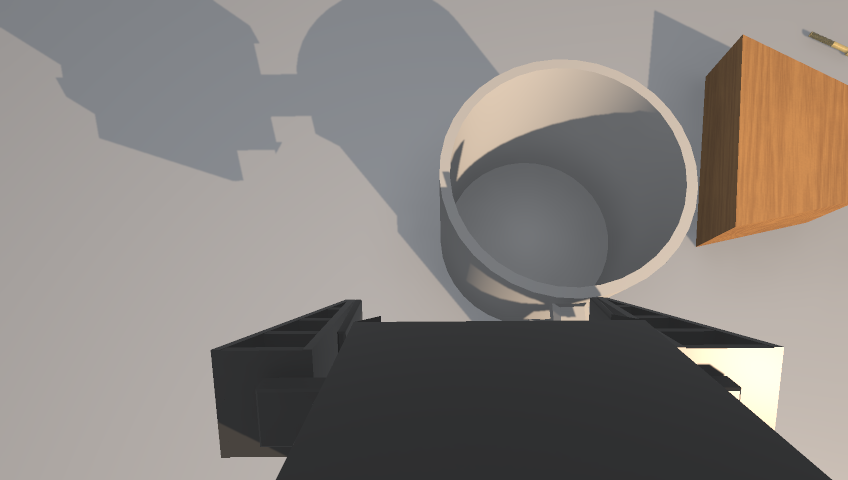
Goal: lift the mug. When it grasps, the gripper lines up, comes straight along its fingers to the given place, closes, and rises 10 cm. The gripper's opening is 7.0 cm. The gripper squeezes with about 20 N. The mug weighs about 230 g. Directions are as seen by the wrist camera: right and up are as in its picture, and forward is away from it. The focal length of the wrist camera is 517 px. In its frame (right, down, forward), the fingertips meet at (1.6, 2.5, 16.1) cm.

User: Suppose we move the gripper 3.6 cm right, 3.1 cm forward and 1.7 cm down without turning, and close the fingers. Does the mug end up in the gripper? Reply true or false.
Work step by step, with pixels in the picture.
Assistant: Open fingertips: (468, 354) and (659, 353)
Their height above the table: 5.0 cm
Way in: clear.
The fingers overlap it by 2.7 cm from their tips.
Width at the pads: 1.2 cm
Once gripped, the pads press on it head-on.
Weight: about 230 g
Center of mass: (540, 230)
The pads can hold that.
Answer: true
